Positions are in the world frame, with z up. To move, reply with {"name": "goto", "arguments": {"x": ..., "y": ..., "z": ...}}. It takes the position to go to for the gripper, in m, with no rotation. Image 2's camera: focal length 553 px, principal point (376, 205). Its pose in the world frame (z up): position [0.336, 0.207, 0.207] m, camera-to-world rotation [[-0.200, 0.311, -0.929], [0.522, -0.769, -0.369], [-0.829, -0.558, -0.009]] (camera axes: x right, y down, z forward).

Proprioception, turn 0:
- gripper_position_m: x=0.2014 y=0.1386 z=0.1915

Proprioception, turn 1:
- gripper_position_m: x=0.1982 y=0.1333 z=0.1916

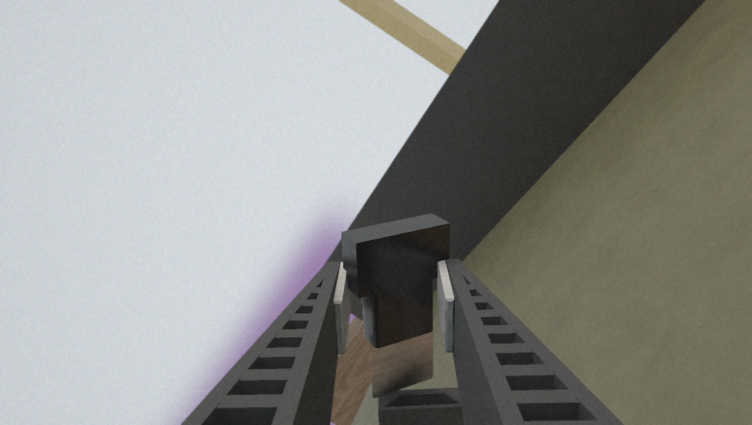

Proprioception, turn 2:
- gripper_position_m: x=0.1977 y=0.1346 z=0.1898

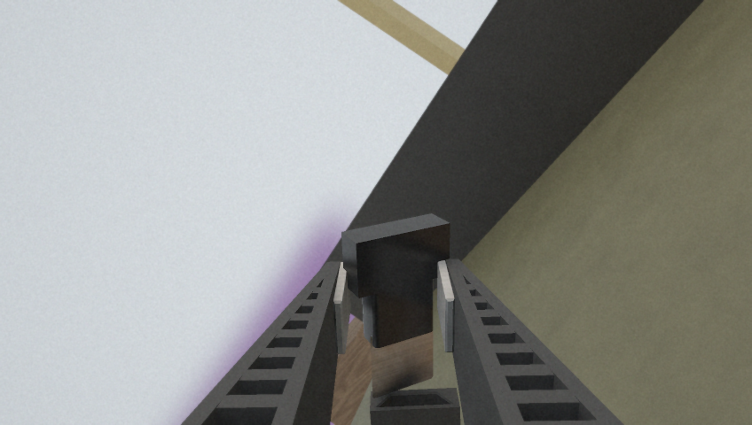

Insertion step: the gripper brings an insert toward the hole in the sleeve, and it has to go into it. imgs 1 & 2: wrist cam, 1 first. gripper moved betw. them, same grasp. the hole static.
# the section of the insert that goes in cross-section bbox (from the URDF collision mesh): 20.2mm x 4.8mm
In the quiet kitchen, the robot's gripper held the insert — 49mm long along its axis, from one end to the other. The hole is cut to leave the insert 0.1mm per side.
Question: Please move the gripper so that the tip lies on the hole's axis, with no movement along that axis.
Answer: {"name": "goto", "arguments": {"x": 0.2020, "y": 0.1374, "z": 0.1860}}
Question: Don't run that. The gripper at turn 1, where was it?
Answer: x=0.1982 y=0.1333 z=0.1916
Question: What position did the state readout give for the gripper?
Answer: x=0.1977 y=0.1346 z=0.1898
